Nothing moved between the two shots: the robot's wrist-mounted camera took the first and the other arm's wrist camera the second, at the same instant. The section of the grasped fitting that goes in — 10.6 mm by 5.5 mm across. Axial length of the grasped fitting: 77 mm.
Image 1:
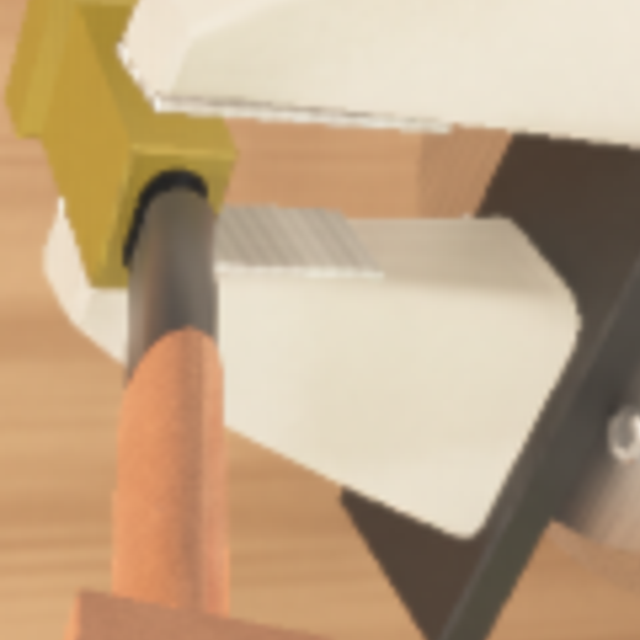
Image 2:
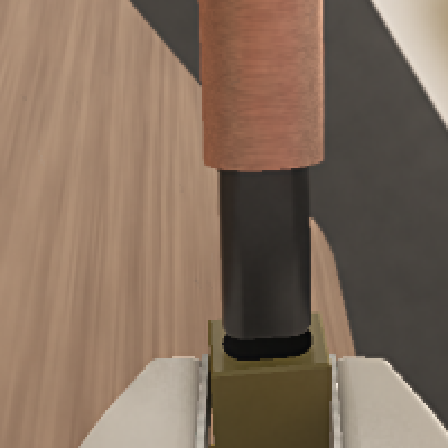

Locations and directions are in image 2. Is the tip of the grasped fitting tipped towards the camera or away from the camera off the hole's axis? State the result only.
towards
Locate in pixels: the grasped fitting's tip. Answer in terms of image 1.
(172, 243)
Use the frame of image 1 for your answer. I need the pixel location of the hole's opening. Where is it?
(164, 224)
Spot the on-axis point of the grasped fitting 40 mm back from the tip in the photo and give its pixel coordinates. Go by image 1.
(168, 606)
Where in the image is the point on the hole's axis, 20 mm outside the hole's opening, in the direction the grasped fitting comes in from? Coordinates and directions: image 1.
(230, 394)
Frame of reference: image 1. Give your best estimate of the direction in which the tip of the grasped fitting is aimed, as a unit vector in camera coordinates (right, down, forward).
[0.03, -0.46, 0.89]
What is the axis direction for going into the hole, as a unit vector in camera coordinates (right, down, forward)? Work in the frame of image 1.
[-0.21, -0.52, 0.83]
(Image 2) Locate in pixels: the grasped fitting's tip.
(266, 326)
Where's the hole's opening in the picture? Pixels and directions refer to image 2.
(267, 340)
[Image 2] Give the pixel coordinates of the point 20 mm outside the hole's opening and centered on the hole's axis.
(265, 203)
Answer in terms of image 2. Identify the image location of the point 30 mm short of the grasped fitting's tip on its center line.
(262, 79)
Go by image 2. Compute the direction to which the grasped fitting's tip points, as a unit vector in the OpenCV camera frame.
[0.02, 0.99, 0.16]
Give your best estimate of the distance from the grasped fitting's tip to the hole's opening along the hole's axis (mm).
2.3 mm
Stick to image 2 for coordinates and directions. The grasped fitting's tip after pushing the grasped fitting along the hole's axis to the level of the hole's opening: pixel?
(267, 341)
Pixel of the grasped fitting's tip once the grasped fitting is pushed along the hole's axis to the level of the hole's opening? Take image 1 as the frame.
(165, 225)
